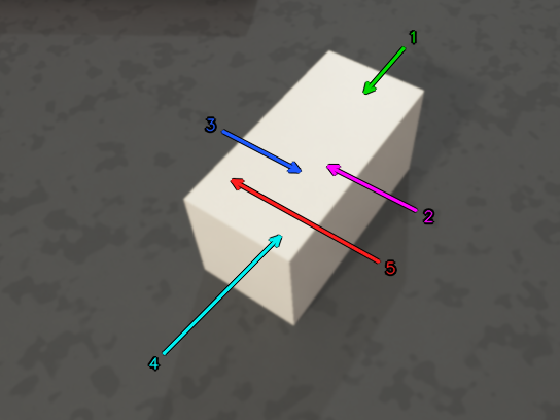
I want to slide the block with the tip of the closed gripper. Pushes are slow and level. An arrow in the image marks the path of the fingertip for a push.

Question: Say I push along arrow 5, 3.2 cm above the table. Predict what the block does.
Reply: It slides, and turns clockwise by about 45° (seen from above).

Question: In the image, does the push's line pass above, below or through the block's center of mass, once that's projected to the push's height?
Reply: Below it

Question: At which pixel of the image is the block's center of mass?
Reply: (312, 181)

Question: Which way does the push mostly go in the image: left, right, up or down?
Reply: left
